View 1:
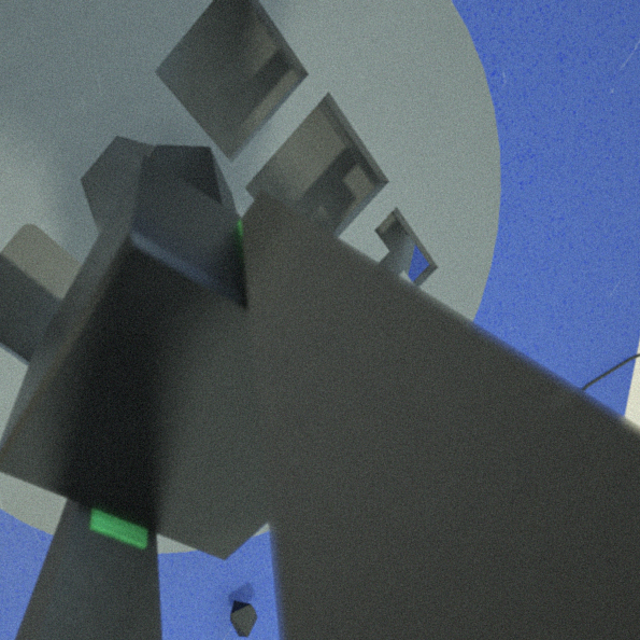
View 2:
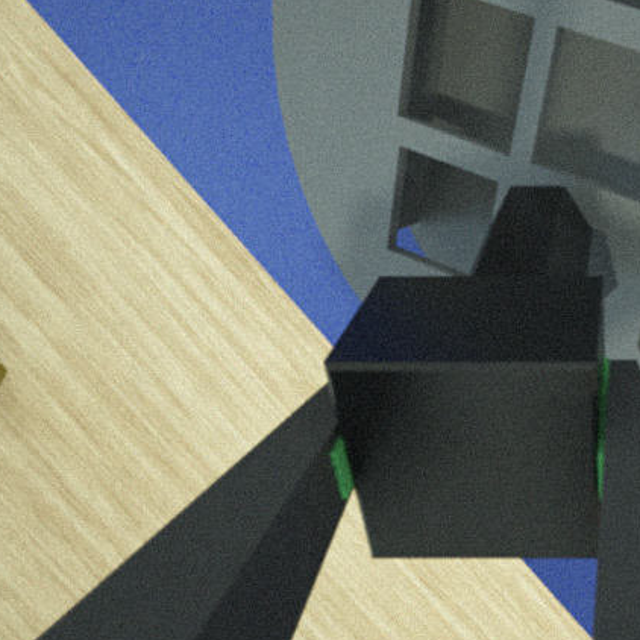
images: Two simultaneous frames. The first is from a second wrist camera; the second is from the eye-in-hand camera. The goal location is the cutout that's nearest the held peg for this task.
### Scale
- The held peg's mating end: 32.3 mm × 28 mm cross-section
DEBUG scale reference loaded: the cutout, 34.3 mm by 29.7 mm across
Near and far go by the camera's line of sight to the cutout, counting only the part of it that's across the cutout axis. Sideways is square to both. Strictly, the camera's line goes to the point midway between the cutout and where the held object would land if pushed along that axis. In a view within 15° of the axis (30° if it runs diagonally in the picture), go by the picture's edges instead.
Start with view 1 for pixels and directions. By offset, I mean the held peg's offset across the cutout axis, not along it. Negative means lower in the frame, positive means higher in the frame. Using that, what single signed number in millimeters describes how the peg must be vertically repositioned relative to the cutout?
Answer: -4.9 mm
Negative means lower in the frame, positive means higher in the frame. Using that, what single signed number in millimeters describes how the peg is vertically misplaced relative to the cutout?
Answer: +4.9 mm
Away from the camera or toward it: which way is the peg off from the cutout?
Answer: away
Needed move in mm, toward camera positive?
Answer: 13.5 mm
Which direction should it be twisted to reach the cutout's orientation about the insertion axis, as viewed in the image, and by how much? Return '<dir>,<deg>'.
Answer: clockwise,14
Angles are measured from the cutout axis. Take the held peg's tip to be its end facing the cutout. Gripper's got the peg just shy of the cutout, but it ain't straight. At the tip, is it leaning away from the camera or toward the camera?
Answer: Away
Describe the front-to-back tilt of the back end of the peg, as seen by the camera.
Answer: Leaning toward the camera
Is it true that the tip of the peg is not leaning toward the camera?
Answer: Yes
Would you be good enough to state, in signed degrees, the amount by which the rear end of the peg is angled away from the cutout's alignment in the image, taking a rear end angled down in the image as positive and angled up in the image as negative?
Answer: +17°
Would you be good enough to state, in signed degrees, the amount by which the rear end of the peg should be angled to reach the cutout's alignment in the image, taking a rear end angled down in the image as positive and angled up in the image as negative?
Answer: -17°
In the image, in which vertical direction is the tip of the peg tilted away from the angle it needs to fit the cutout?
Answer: Up
